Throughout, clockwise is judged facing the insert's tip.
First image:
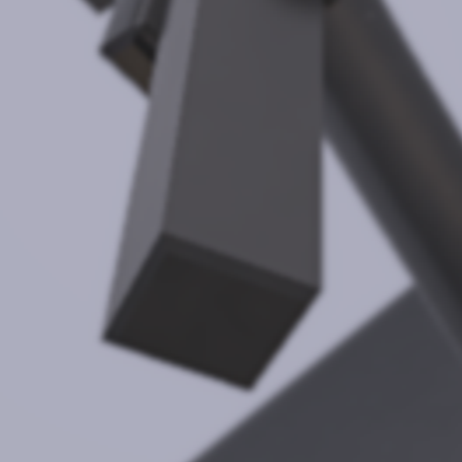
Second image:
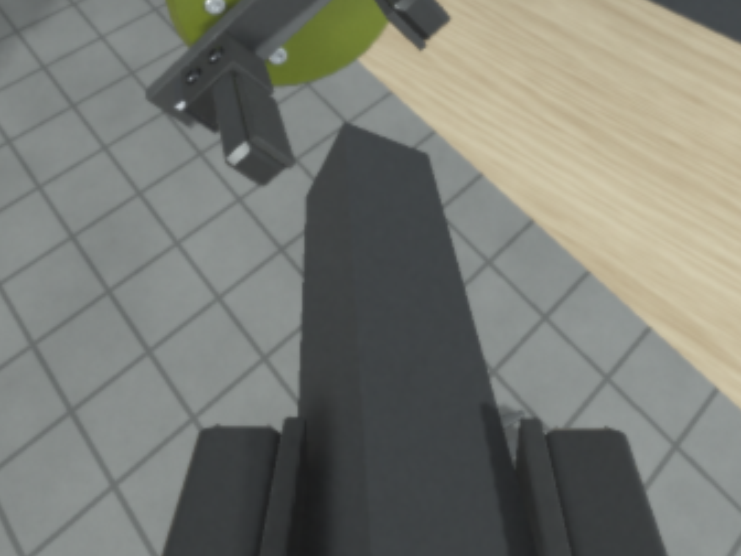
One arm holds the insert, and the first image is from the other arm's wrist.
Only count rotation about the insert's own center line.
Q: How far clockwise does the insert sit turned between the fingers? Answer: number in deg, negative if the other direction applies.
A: -26
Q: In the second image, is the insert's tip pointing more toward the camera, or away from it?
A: away
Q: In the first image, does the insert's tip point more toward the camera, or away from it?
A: toward
